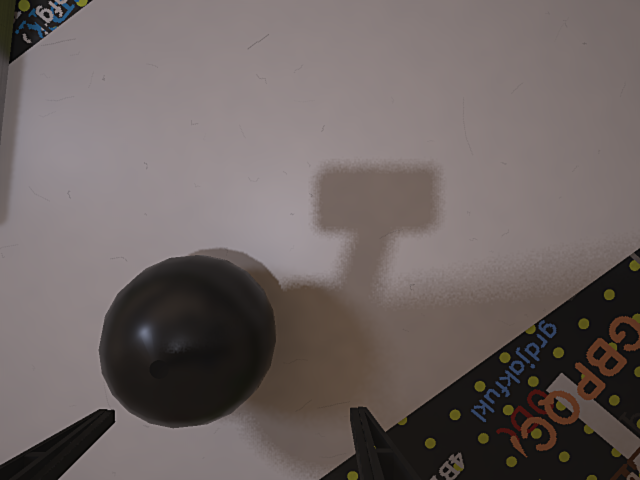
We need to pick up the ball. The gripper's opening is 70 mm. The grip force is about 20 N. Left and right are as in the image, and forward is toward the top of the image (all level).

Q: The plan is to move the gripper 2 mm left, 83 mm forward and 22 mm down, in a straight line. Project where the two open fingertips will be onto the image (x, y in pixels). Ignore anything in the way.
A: (139, 150) and (340, 150)

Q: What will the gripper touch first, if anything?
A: Nothing

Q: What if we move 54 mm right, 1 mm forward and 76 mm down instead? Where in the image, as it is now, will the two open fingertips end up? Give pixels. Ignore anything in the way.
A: (305, 334) and (442, 333)
